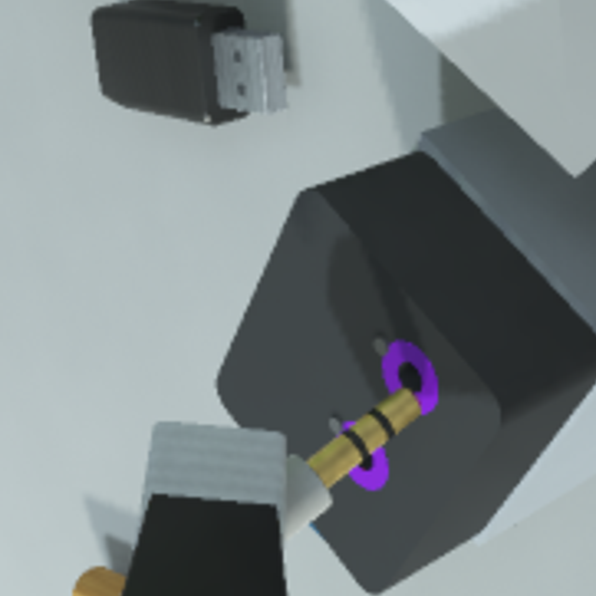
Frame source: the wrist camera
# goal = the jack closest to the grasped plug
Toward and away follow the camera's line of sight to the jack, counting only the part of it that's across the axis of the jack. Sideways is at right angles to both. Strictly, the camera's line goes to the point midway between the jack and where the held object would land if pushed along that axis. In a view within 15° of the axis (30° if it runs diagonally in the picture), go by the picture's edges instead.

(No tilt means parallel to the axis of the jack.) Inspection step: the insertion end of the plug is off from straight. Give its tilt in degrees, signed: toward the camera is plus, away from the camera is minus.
19°

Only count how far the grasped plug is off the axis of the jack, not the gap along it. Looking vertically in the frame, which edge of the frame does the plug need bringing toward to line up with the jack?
The top edge

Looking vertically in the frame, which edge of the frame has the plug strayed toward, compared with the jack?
The bottom edge

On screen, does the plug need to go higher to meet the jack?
Yes

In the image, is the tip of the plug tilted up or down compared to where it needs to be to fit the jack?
up

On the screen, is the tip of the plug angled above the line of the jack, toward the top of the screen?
Yes

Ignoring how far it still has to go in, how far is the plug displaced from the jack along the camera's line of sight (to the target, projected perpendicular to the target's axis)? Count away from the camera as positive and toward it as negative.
-1.1 mm
